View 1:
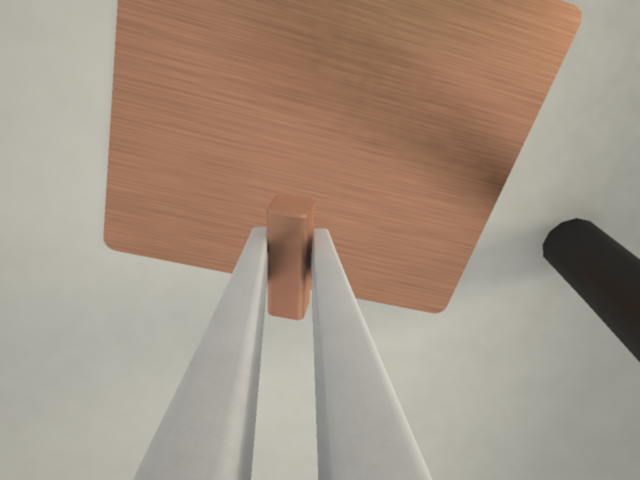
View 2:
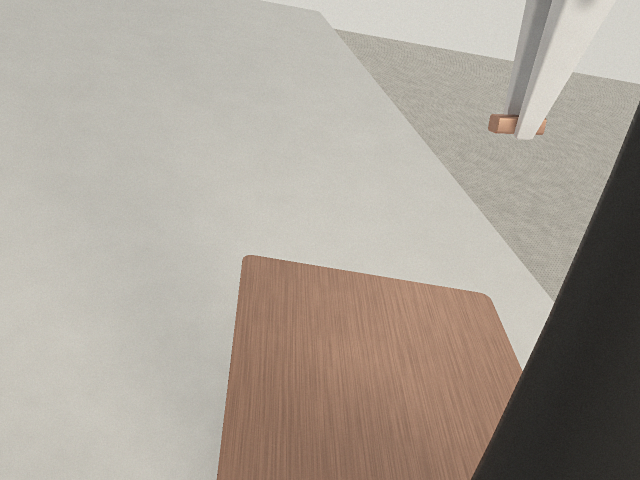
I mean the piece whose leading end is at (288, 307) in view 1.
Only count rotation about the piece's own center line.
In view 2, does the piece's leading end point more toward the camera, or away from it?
Toward
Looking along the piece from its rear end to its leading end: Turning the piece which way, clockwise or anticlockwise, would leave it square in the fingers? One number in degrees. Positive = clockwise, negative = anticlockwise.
-14
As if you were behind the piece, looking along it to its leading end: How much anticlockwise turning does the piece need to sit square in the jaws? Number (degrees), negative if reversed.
14
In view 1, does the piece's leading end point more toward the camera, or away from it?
Away
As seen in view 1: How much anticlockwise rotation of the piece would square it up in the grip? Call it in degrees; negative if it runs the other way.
14
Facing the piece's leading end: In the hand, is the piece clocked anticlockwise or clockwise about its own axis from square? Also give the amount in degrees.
Anticlockwise, 14°
